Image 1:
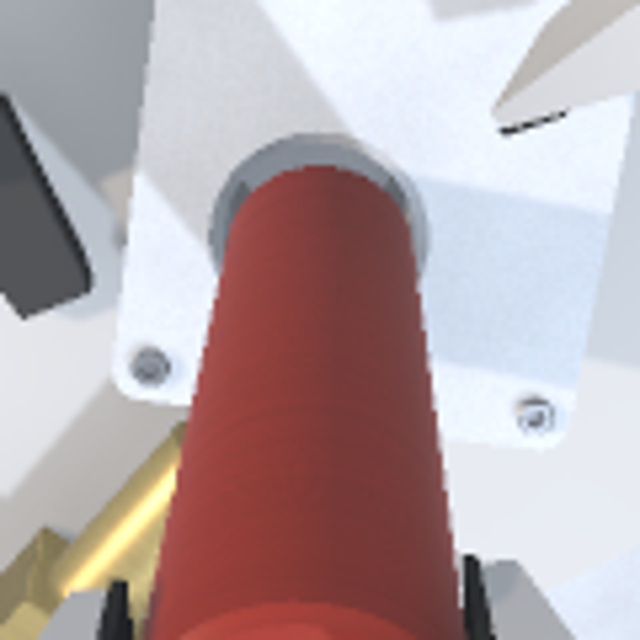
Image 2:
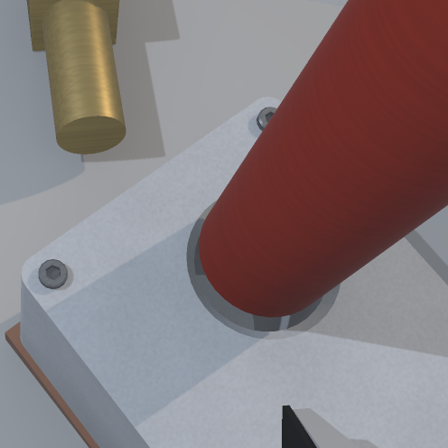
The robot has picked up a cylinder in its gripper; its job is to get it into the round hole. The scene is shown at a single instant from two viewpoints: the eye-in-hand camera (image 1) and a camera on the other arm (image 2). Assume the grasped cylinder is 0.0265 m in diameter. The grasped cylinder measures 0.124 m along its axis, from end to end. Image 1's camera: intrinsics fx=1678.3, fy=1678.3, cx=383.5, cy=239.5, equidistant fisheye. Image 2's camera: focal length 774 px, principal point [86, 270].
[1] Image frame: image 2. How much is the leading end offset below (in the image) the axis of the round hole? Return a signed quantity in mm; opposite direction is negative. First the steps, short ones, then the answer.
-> Leading end at [263, 253], round hole at [264, 261]
Gap along the axis ≈ 2.8 mm
Pushed straight in, it lands at [259, 258]
Its miss has a component of 3.7 px toward the top of the picture
Scale that way ≈ 4.79 px/mm
Offset = 3.7 / 4.79 = 0.8 mm
Answer: -0.8
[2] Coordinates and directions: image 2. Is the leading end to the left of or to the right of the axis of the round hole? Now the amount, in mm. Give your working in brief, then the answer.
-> Leading end at [263, 253], round hole at [264, 261]
Gap along the axis ≈ 2.8 mm
Pushed straight in, it lands at [259, 258]
Its miss has a component of 4.8 px left
Scale that way ≈ 4.92 px/mm
Offset = 4.8 / 4.92 = 1.0 mm
Answer: 1.0 mm left
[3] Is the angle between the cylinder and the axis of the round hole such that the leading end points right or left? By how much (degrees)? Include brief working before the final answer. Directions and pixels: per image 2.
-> Leading end at [263, 253]
50 mm back along its center line: [382, 128]
If it were straight, that would be at [376, 133]
The difference has a component of 5.9 px right
At about 7.2 px/mm, that's 5.9 / 7.2 = 0.8 mm
Its tail end leans asin(0.8 / 50) = 1° that way, so its leading end points left
Answer: 1° left
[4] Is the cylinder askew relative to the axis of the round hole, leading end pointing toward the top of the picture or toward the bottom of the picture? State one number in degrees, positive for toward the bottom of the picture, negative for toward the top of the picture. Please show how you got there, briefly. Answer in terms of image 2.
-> Leading end at [263, 253]
50 mm back along its center line: [382, 128]
If it were straight, that would be at [376, 133]
The difference has a component of 5.2 px toward the top of the picture
At about 6.75 px/mm, that's 5.2 / 6.75 = 0.8 mm
Its tail end leans asin(0.8 / 50) = 1° that way, so its leading end points toward the bottom of the picture
Answer: 1
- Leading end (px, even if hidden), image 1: [320, 253]
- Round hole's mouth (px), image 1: [319, 239]
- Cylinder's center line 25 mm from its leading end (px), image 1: [317, 312]
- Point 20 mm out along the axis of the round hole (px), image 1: [320, 284]
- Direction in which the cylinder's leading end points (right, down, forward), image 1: [-0.02, -0.29, 0.96]
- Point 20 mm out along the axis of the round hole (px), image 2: [299, 226]
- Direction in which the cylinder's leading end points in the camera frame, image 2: [-0.10, 0.31, 0.94]
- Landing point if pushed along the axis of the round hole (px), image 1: [320, 247]
